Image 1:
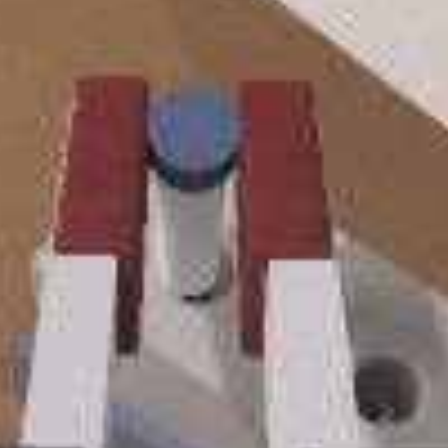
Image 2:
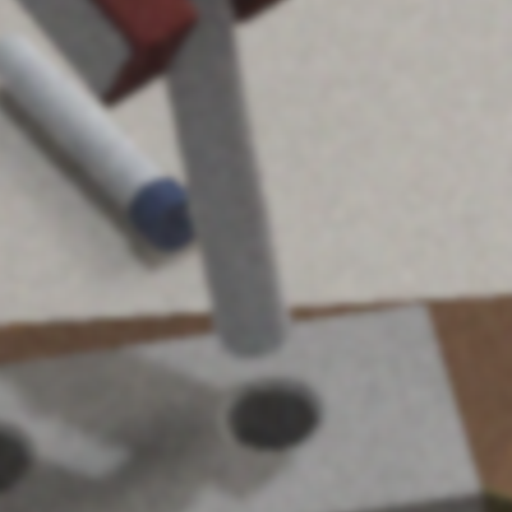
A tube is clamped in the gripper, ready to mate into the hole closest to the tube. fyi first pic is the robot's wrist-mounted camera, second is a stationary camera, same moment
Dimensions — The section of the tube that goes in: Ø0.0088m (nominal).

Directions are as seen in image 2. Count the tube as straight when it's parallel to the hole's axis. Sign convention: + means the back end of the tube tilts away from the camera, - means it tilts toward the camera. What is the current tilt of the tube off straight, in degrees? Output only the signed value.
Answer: +6

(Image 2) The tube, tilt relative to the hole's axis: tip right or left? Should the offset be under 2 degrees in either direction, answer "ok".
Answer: right
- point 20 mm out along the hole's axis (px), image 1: [204, 210]
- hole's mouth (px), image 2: [271, 414]
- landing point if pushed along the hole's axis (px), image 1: [187, 292]
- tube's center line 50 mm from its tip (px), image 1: [193, 149]
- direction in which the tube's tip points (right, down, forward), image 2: [0.05, 0.74, 0.67]
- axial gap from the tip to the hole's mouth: 8.3 mm
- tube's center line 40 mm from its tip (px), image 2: [197, 46]
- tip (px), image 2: [255, 338]
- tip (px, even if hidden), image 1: [188, 270]
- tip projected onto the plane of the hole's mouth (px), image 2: [259, 389]
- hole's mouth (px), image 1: [200, 268]

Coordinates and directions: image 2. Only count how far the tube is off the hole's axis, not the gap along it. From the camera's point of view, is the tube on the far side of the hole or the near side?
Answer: The far side

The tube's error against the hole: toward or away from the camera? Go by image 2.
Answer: Away
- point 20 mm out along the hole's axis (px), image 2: [261, 287]
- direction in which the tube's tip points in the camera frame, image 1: [-0.01, 0.54, 0.84]
